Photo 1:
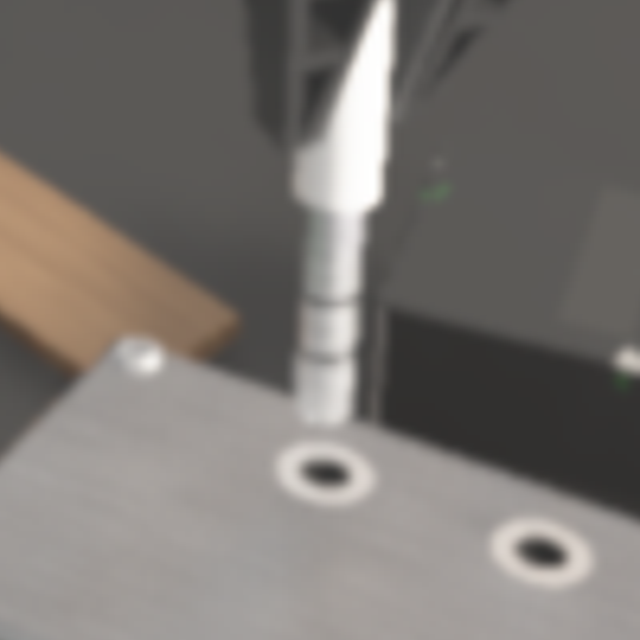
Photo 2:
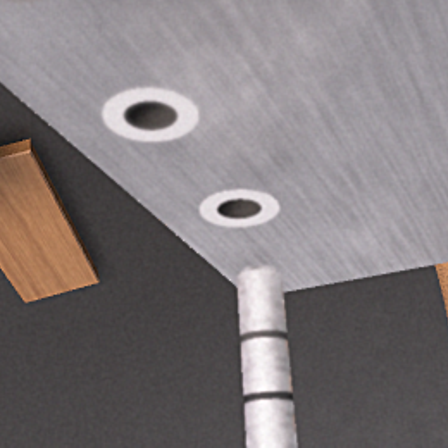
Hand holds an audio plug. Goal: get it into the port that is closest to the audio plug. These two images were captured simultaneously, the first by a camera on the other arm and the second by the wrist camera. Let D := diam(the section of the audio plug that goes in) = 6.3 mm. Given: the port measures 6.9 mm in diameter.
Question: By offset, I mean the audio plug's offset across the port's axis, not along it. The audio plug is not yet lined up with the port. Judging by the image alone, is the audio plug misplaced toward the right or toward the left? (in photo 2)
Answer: Toward the right
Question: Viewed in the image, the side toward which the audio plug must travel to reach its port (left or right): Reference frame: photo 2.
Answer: Left
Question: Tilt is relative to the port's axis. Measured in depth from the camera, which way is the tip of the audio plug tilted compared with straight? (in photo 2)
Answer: Toward the camera
